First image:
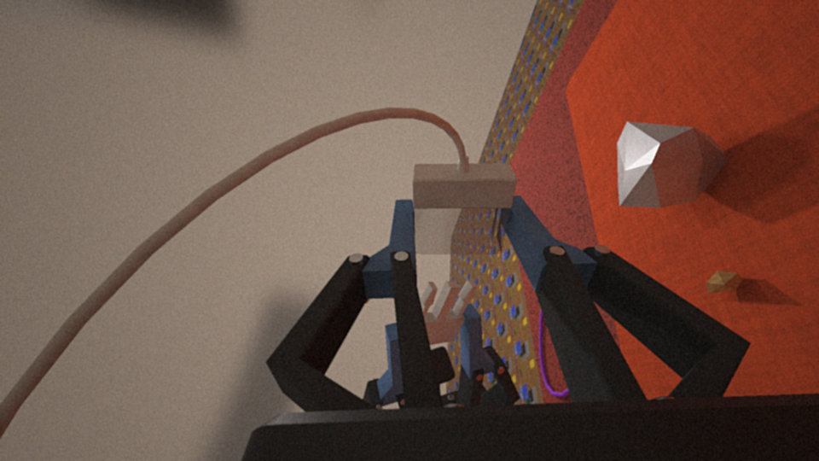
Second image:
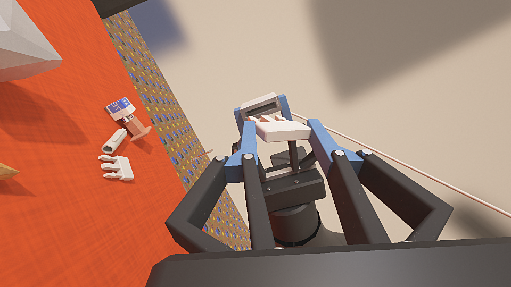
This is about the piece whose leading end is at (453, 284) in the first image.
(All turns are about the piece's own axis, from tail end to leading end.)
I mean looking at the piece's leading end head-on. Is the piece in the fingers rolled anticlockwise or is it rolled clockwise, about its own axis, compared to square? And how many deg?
5 degrees anticlockwise
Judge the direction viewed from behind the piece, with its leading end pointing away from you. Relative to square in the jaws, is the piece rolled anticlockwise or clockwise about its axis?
Clockwise
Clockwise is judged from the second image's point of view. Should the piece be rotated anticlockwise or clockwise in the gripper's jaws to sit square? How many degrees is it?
5 degrees anticlockwise
